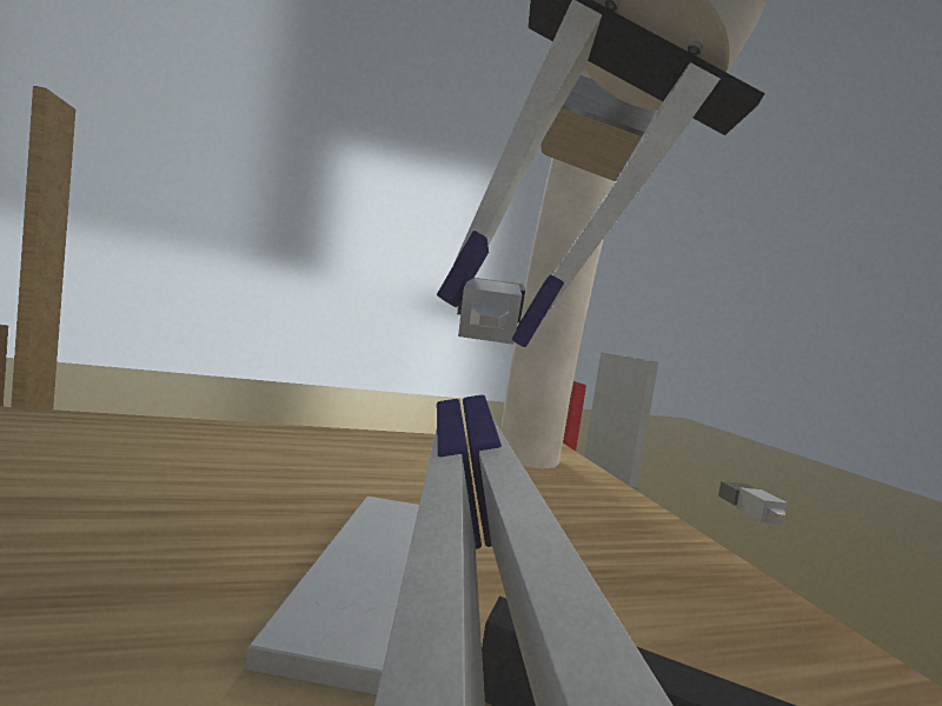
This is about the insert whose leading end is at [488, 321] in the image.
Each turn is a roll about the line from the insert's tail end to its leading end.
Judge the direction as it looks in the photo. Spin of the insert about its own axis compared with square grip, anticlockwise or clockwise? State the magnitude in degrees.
21° anticlockwise

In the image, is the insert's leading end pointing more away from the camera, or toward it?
Toward
